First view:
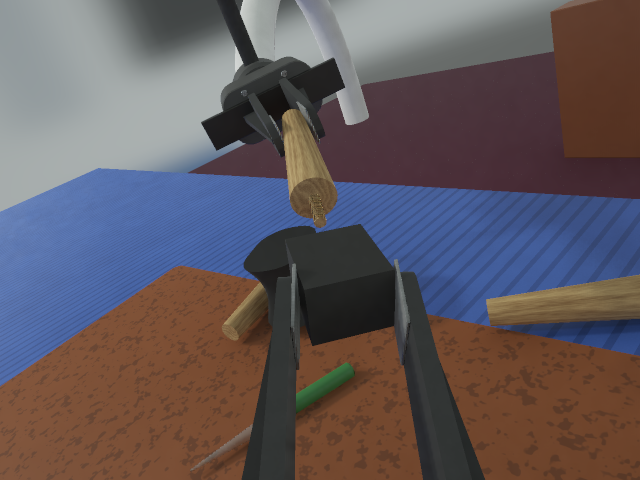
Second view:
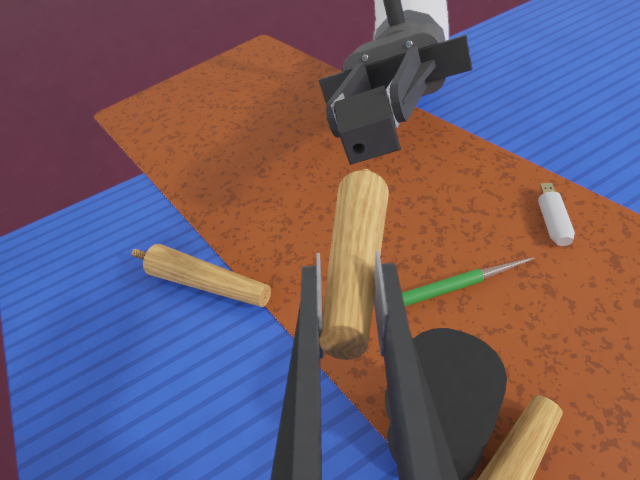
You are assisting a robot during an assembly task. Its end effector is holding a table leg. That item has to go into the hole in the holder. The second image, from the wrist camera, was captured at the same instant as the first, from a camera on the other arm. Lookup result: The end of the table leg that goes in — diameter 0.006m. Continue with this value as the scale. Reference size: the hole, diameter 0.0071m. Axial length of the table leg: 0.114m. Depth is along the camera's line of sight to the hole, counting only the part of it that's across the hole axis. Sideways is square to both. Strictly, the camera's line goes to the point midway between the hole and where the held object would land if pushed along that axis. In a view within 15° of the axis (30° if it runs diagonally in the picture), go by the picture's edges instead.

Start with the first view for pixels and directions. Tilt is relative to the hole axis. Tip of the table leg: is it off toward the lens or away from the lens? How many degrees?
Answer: Away from the lens, 7°
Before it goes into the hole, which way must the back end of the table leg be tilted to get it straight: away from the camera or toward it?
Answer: The back end must be tilted 7° away from the camera.
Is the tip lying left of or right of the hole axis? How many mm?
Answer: left, 1.1 mm
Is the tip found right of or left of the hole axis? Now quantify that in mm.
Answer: left, 1.1 mm
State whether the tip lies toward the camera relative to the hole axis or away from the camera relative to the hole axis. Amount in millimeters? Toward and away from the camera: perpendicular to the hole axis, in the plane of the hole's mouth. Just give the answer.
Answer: toward, 2.8 mm
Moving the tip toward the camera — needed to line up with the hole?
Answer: no
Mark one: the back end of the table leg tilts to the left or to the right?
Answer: right
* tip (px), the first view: (320, 222)
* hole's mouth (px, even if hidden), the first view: (343, 256)
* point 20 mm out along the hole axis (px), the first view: (330, 234)
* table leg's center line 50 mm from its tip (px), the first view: (305, 168)
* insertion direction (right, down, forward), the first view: [0.24, 0.45, -0.86]
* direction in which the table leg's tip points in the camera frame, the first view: [0.15, 0.61, -0.78]
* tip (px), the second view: (365, 173)
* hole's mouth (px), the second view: (358, 148)
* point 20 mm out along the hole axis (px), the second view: (361, 169)
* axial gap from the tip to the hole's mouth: 28.6 mm
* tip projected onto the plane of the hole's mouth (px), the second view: (361, 144)
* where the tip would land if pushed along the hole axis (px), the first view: (337, 253)
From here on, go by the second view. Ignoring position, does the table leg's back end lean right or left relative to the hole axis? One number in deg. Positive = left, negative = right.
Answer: +7
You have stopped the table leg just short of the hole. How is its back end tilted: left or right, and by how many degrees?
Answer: Left, 7°
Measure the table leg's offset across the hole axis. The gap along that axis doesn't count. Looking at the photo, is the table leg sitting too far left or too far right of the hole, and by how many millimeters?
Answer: Too far right, 1.7 mm
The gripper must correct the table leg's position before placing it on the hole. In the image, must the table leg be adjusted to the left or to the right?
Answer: To the left
